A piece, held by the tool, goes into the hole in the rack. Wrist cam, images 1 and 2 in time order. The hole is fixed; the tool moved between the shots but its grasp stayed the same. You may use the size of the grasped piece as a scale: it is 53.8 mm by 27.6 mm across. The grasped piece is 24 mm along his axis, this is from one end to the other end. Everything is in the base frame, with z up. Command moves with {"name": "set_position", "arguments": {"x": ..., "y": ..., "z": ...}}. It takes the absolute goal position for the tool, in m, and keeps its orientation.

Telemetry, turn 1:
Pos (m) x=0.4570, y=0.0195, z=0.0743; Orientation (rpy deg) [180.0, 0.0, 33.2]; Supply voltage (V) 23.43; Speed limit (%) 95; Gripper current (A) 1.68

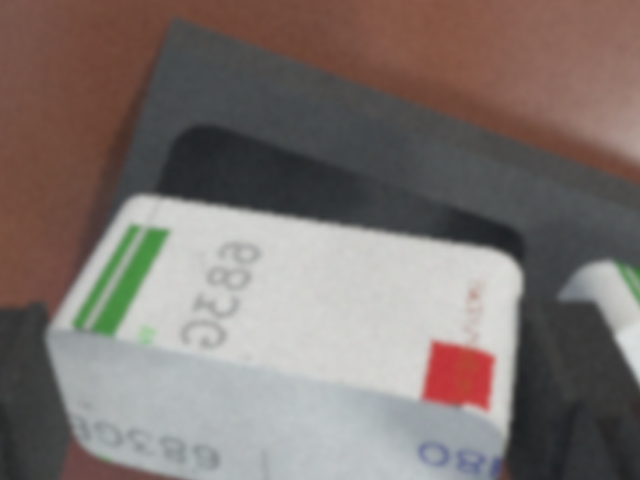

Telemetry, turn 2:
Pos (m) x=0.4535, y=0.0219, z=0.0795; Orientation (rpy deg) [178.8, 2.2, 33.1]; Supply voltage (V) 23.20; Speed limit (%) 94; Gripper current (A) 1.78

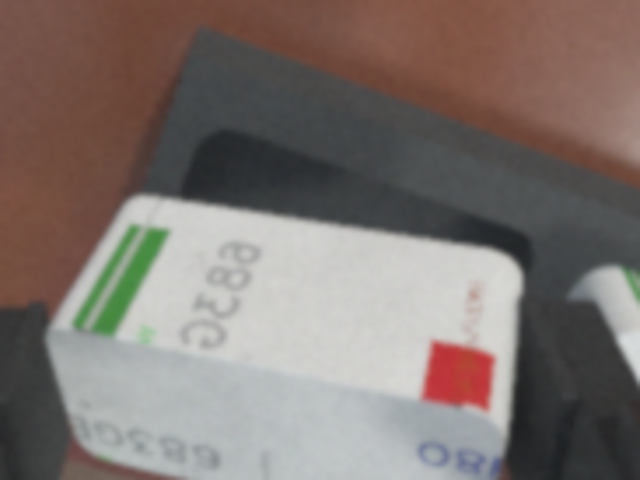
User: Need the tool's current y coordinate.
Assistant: 0.0219
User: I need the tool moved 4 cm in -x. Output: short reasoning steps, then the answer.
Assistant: Now at x=0.4535, y=0.0219, z=0.0795
Move by x=-0.0400, y=0.0000, z=0.0000
x: 0.4535 - 0.0400 = 0.4135
y: 0.0219 + 0.0000 = 0.0219
z: 0.0795 + 0.0000 = 0.0795
=> {"name": "set_position", "arguments": {"x": 0.4135, "y": 0.0219, "z": 0.0795}}
